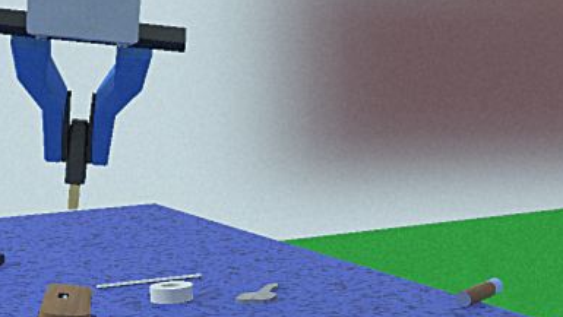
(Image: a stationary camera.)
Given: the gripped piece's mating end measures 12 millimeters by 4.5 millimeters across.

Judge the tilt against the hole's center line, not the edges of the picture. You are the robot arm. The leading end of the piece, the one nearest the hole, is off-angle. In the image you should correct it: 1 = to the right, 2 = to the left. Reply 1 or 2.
2
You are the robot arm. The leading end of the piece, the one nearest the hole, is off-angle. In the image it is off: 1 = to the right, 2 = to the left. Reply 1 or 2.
1
